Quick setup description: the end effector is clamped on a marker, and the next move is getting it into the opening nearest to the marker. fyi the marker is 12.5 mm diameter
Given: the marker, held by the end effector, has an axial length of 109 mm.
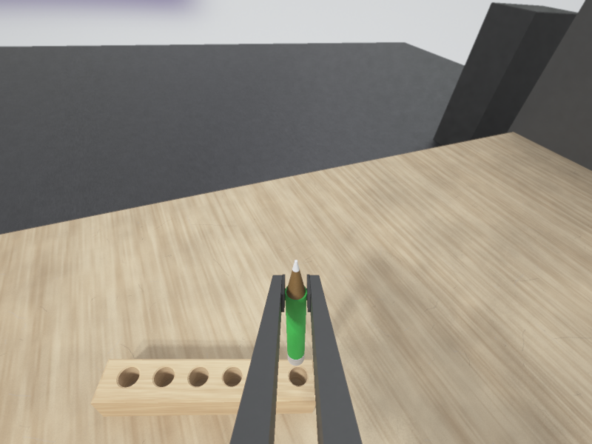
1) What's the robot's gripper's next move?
Swing the marker's rear end 5° to the right, pivoting on its bottom. Move the marker 4.8 mm to the right and 4.4 mm nearer to the camera. Then push it straight in.
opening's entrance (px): [298, 375]
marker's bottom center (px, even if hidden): [296, 357]
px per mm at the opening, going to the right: 1.3
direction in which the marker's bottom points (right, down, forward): [0.00, 0.74, 0.67]
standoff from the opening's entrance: 18.3 mm
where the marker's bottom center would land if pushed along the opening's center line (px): [293, 368]
